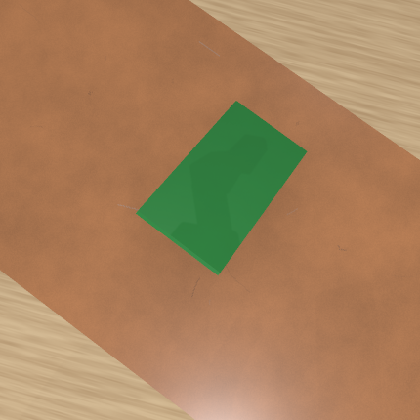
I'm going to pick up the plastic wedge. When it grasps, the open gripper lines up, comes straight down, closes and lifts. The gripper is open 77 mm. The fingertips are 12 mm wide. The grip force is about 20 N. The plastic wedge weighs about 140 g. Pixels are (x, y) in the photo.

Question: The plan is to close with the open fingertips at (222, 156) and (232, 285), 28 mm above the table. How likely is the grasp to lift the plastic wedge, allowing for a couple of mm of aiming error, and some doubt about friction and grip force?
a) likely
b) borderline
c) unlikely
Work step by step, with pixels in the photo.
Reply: Way in: clear.
The fingers overlap it by 20 mm from their tips.
They meet a corner or a slope.
That's too steep for friction to hold.
Answer: c
